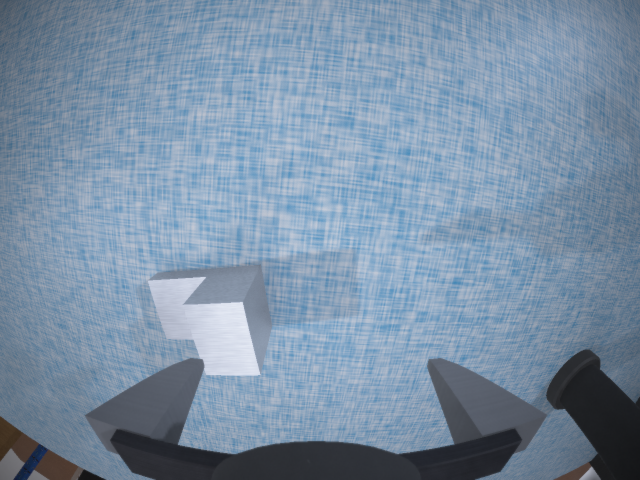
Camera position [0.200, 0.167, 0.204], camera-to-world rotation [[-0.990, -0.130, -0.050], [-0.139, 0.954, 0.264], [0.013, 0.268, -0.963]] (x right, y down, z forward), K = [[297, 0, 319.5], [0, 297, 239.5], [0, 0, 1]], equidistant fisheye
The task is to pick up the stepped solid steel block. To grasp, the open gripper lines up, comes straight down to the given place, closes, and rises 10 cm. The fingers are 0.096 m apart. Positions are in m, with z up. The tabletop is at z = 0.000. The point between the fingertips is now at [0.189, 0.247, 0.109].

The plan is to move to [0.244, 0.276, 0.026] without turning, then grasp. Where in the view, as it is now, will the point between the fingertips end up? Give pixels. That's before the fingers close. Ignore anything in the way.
[232, 312]

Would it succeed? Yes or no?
Yes

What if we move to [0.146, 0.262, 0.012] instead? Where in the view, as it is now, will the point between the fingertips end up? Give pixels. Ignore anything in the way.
[371, 303]

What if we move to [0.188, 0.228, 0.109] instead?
[324, 331]

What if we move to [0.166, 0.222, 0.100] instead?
[379, 312]

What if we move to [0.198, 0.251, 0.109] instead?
[292, 372]

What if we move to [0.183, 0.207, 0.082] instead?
[342, 259]

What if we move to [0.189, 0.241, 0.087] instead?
[317, 329]

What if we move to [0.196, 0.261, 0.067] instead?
[300, 337]

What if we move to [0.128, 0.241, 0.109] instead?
[453, 362]
